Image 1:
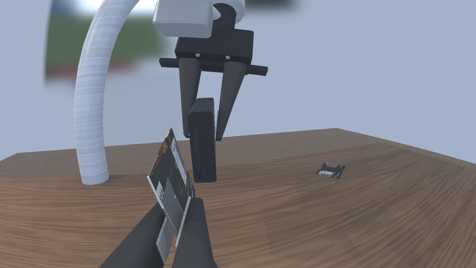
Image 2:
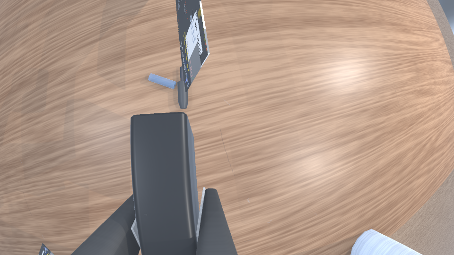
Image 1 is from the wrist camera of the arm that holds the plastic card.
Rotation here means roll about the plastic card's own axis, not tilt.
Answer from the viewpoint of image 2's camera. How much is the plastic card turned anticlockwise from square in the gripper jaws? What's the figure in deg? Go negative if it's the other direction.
-16

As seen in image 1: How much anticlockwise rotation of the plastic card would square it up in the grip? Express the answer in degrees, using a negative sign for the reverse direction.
-16
